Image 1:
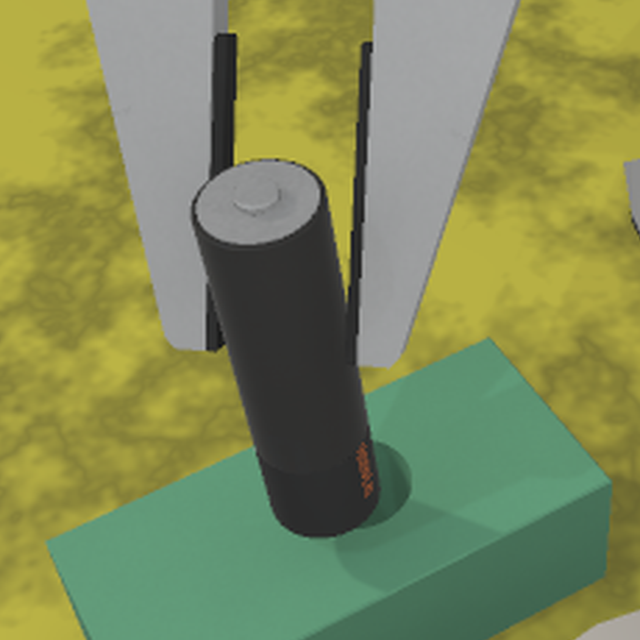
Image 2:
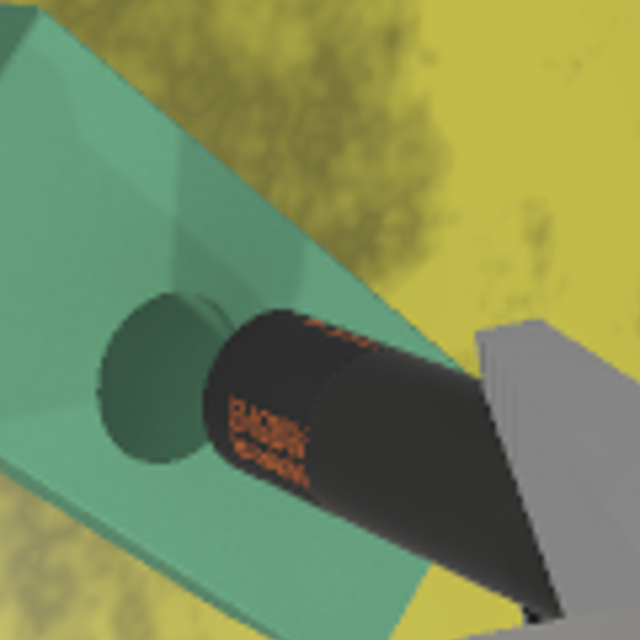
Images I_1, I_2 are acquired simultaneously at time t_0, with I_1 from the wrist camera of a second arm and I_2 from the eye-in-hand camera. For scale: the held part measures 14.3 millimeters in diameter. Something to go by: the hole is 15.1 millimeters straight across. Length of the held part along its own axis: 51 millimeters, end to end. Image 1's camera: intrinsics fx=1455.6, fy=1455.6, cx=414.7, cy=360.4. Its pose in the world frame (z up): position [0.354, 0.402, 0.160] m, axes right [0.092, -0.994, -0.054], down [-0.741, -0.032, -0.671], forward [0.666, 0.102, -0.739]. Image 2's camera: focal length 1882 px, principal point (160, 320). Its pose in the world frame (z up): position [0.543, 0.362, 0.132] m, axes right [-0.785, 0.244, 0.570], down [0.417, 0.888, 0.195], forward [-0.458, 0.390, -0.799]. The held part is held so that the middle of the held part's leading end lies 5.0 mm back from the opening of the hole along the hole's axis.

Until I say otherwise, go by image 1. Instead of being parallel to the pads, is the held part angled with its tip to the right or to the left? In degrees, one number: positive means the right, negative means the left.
4
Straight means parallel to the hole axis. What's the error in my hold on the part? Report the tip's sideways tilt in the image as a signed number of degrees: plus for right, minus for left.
2°
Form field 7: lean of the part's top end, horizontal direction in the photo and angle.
Left, 2°
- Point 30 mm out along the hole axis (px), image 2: (409, 469)
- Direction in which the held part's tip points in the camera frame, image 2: [-0.58, -0.23, 0.78]
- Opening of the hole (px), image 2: (171, 378)
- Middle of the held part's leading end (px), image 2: (267, 390)
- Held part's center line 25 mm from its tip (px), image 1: (295, 363)
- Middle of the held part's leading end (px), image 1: (325, 494)
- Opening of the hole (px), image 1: (355, 483)
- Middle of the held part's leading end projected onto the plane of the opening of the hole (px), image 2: (231, 377)
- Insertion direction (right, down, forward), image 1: [0.05, 0.67, 0.74]
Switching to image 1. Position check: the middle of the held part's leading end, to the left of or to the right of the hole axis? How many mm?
4.1 mm left
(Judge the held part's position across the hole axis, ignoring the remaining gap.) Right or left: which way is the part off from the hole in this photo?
It's off to the left.
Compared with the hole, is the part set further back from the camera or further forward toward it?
Further forward
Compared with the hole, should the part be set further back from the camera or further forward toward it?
Further back
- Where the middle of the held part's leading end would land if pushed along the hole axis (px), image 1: (329, 517)
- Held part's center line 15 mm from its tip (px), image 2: (385, 439)
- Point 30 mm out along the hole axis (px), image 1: (334, 328)
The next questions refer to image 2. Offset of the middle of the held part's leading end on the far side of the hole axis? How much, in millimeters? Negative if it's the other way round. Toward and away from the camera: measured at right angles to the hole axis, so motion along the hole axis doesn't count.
6.2
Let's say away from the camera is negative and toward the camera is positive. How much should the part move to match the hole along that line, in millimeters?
+6.2 mm
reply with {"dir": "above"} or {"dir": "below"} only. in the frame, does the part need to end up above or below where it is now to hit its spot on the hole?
{"dir": "below"}
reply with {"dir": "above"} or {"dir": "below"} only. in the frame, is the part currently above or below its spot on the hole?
{"dir": "above"}
